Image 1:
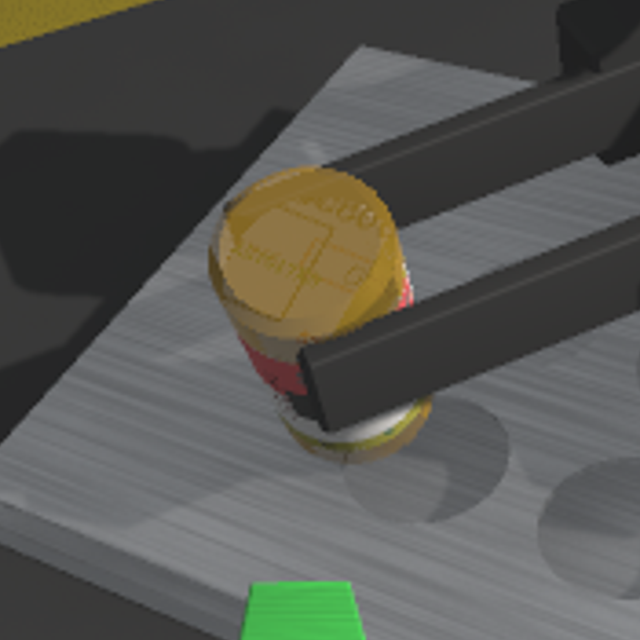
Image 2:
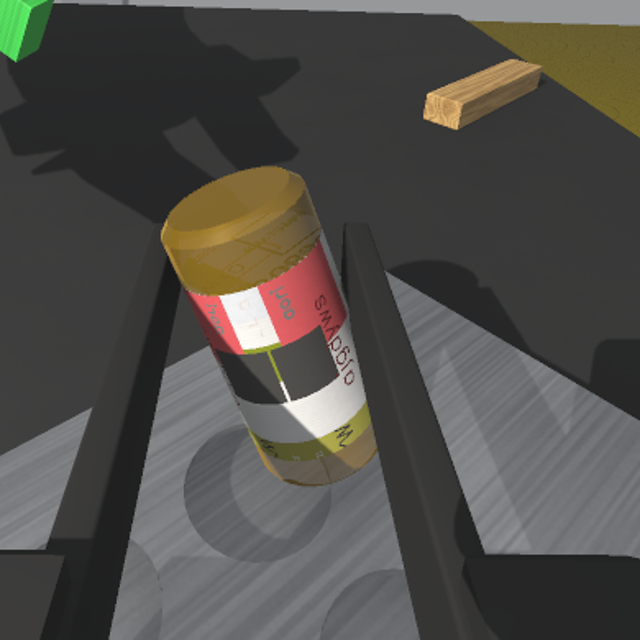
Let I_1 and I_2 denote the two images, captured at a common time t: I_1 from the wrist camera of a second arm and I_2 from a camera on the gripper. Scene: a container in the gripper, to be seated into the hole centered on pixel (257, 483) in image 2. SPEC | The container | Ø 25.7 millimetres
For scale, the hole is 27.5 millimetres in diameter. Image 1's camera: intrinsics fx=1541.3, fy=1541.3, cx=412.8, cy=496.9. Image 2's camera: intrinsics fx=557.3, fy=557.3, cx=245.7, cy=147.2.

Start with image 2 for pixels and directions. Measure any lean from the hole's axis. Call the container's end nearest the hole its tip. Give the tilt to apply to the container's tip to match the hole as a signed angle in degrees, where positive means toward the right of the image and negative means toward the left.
-20.1°

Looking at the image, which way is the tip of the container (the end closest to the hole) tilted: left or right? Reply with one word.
right

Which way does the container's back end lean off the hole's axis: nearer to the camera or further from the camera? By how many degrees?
Further, 4.2°

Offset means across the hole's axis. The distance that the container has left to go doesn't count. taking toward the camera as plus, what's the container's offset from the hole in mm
-7.0 mm

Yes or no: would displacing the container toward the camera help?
Yes

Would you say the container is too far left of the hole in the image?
No

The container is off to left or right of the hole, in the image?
Right
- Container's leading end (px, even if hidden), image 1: (357, 394)
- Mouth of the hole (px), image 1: (425, 457)
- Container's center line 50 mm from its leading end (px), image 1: (301, 250)
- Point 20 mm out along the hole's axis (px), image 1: (405, 372)
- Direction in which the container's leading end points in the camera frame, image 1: [0.11, 0.32, 0.94]
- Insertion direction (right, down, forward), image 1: [0.16, 0.63, 0.76]
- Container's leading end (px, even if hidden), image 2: (325, 433)
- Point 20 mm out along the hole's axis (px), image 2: (256, 403)
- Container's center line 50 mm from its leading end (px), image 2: (231, 206)
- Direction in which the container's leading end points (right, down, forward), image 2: [0.35, 0.90, 0.27]
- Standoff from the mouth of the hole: 5.9 mm
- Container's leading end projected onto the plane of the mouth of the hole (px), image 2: (324, 454)
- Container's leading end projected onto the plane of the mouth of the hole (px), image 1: (363, 418)

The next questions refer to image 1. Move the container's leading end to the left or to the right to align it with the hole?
Right

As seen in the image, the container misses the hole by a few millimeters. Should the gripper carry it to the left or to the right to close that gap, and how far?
To the right, 8.3 mm
